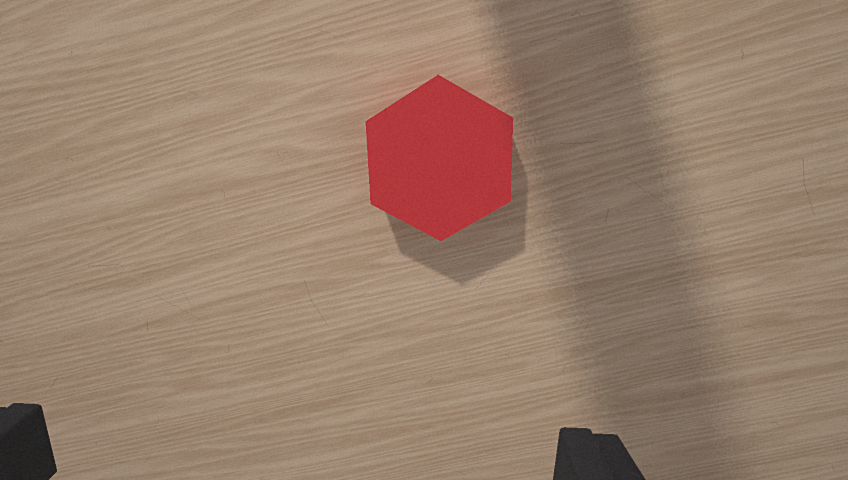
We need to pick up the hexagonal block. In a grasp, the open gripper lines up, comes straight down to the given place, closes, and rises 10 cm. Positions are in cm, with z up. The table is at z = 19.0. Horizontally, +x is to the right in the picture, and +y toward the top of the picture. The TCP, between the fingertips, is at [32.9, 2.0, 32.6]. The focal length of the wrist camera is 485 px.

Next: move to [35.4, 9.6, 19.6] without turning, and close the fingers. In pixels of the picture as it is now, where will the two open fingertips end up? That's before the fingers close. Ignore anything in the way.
[309, 73] and [560, 81]

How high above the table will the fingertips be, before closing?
0.6 cm

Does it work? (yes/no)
no
